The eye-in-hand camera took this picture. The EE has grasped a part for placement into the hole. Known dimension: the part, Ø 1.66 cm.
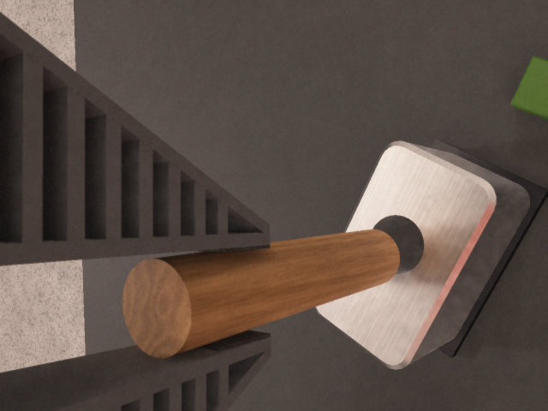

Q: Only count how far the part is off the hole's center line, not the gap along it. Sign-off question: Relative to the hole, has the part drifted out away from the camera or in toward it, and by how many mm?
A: Out away from the camera, 4.1 mm
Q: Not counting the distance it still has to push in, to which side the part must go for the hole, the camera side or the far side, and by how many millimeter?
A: To the camera side, 4.1 mm.
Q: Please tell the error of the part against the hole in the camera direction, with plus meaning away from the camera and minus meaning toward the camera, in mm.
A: +4.1 mm
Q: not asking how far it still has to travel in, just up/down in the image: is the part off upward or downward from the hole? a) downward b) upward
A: a
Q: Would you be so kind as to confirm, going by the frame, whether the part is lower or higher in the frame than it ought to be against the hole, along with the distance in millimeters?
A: Lower, 2.8 mm
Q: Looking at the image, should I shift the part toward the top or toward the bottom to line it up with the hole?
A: Shift it toward the top of the image.
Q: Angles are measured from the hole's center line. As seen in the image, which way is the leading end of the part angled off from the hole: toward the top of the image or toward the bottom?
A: top
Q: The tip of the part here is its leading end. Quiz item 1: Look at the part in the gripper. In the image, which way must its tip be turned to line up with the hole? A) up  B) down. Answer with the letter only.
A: B
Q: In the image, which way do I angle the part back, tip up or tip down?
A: Tip down
